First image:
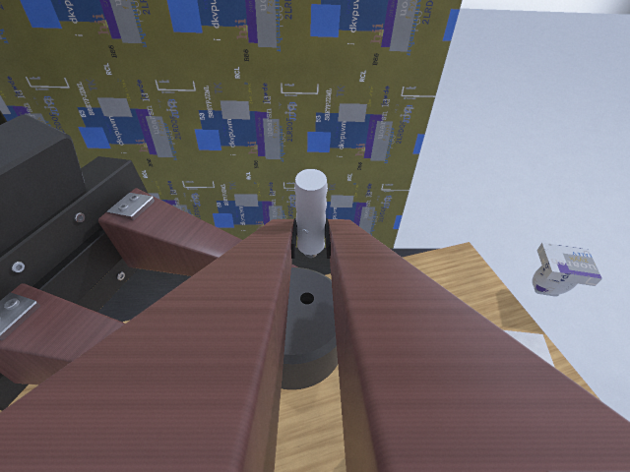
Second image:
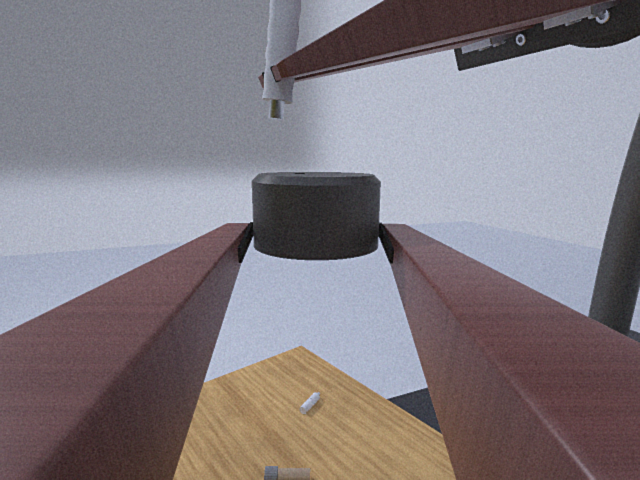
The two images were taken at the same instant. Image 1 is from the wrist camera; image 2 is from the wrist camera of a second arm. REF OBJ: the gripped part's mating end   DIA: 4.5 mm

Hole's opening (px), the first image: x=307, y=298
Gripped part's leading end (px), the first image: x=310, y=252
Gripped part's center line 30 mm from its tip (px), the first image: x=311, y=190
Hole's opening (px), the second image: x=299, y=173
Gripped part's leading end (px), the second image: x=275, y=118
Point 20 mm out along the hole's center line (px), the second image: x=299, y=107
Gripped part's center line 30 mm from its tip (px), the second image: x=284, y=11
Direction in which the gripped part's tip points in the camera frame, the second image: [-0.11, 0.97, 0.20]
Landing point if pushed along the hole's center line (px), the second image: x=276, y=173
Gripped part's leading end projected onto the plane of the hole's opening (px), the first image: x=309, y=282
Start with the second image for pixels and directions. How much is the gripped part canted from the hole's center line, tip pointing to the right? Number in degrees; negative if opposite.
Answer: -6
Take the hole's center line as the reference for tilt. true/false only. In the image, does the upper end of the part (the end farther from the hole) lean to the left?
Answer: false
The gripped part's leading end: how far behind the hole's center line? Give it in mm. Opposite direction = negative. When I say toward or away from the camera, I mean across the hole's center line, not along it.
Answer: -1.4
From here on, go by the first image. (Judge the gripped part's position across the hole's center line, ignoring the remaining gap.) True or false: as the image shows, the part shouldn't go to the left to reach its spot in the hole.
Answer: False
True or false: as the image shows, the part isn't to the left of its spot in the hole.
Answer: True
